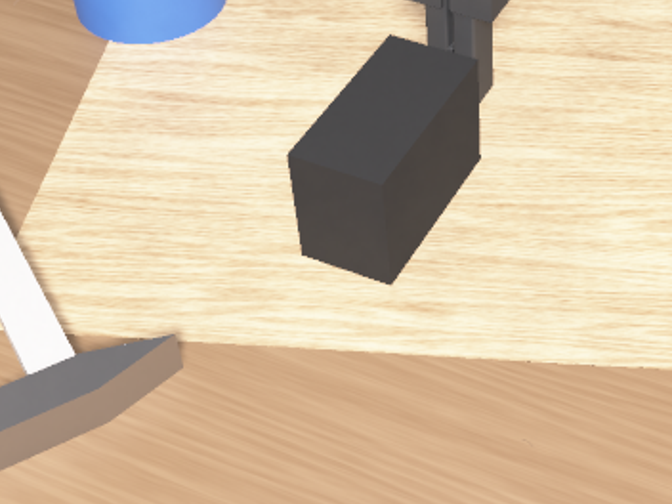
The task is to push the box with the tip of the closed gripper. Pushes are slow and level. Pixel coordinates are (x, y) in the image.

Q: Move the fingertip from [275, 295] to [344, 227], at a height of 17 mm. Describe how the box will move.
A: It slides along with almost no turn.
